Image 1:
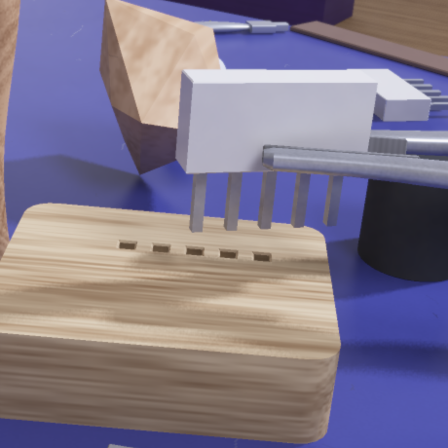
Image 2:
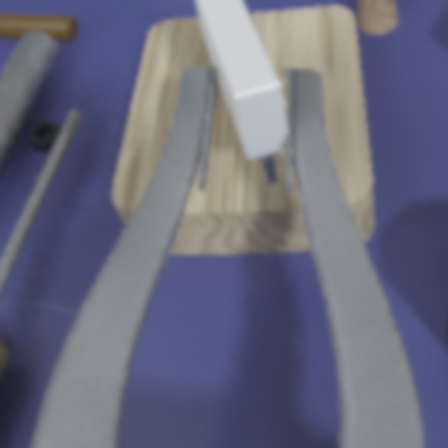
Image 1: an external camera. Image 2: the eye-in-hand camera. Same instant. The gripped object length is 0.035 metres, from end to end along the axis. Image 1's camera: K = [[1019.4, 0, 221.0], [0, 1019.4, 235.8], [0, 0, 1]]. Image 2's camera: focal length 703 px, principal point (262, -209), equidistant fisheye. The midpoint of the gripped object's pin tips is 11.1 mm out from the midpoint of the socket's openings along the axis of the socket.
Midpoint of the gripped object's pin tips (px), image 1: (264, 227)
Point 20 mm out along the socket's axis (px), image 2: (278, 60)
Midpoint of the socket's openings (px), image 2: (288, 112)
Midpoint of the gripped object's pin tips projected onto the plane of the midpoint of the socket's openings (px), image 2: (258, 158)
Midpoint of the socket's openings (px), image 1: (194, 250)
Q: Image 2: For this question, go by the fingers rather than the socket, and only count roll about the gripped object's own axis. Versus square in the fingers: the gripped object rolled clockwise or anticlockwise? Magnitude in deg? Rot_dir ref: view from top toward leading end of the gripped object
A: Anticlockwise, 18 degrees
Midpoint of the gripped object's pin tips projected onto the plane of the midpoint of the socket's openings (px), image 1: (259, 270)
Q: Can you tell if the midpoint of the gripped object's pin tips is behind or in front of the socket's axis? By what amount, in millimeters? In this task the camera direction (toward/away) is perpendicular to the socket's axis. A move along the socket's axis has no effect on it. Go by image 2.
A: In front, 13.8 mm
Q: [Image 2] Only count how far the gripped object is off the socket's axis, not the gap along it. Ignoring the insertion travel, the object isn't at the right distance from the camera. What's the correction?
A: Move it farther from the camera.
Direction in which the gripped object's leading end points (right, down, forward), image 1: [-0.08, 0.91, 0.41]
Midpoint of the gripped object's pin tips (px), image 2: (252, 131)
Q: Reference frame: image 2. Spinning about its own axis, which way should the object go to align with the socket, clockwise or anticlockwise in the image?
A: It should go clockwise.
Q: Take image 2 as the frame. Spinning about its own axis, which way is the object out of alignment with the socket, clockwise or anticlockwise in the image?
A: It's out anticlockwise.
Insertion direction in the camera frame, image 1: [-0.09, 0.90, 0.43]
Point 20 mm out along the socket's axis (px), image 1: (200, 172)
